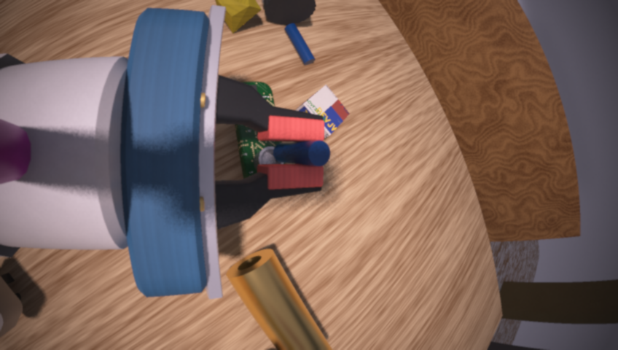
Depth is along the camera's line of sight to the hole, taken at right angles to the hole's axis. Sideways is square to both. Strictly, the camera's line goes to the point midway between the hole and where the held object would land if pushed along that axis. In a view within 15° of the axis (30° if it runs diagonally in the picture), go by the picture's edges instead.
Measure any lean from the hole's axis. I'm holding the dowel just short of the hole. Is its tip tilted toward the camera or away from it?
Away from the camera.
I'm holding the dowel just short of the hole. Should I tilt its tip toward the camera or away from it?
Toward the camera.
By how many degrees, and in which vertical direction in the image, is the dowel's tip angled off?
12° up
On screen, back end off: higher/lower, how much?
Lower, 12°
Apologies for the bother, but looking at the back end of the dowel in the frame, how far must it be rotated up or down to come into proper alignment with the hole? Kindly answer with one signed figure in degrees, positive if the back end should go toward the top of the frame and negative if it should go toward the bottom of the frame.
+12°
